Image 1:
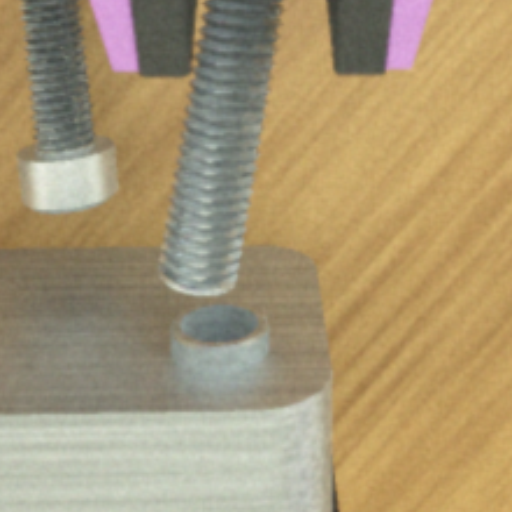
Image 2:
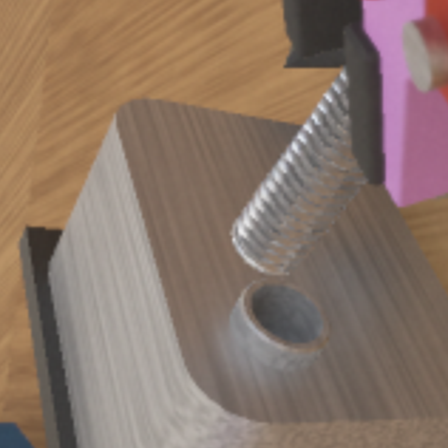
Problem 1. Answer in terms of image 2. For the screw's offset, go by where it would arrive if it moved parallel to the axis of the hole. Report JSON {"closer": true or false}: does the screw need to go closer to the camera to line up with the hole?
{"closer": false}
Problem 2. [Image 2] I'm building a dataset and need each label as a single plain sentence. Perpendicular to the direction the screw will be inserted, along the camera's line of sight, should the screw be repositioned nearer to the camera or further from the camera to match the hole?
It should be repositioned further from the camera.
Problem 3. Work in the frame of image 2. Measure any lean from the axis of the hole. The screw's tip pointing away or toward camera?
away
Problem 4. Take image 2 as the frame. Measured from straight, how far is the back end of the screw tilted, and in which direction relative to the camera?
8.7°, toward the camera
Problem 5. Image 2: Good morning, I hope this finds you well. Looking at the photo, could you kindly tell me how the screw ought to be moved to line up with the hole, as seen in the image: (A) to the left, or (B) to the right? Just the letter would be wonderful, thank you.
B
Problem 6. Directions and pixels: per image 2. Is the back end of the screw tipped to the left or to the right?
right
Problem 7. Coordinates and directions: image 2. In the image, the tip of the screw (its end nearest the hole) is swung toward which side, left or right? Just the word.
left
